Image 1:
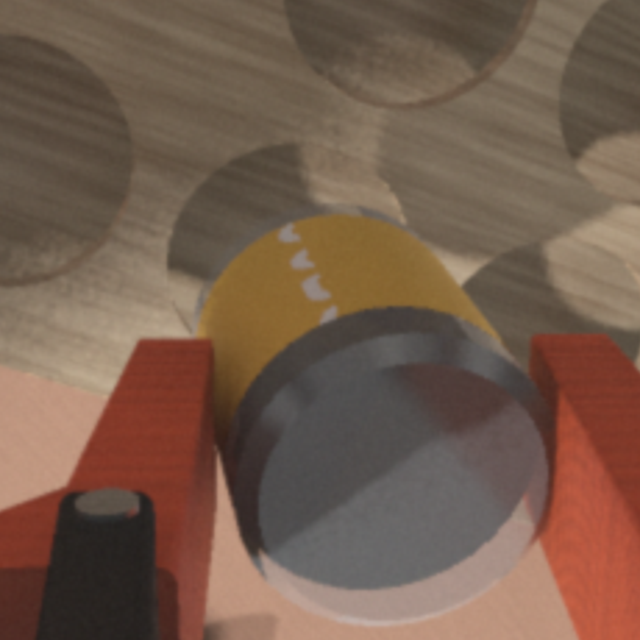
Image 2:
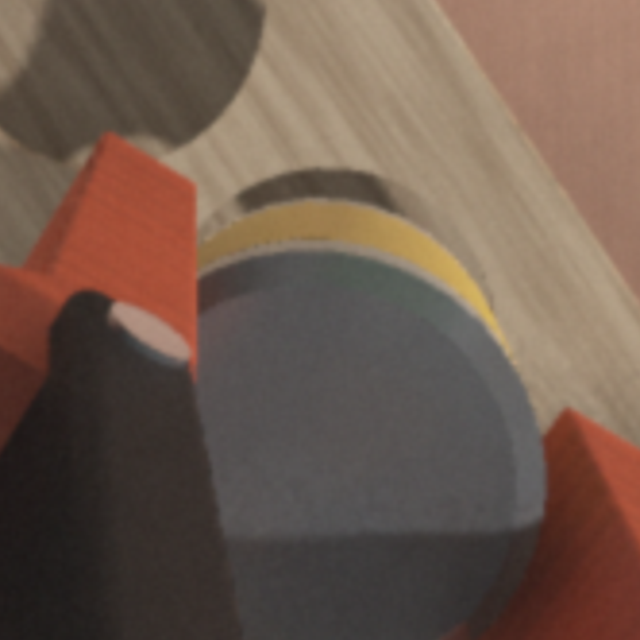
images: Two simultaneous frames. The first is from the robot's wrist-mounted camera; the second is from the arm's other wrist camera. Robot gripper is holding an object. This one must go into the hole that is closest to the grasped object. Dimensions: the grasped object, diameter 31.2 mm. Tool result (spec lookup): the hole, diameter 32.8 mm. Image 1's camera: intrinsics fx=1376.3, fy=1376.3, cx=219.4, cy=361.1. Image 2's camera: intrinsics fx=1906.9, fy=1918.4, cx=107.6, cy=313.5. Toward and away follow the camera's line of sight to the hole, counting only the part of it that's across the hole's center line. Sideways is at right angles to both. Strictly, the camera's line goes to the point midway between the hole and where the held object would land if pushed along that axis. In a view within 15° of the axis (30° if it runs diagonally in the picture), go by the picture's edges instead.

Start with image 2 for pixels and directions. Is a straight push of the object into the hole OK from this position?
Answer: Yes. It's lined up and straight, so guide it straight in.
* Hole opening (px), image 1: (289, 263)
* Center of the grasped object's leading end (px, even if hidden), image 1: (320, 323)
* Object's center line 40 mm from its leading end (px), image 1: (400, 489)
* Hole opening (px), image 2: (325, 335)
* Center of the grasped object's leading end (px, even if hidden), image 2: (319, 374)
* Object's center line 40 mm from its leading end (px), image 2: (308, 483)
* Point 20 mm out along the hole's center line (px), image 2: (321, 369)
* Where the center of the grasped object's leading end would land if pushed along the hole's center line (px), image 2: (324, 337)
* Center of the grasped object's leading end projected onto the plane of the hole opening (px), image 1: (289, 261)
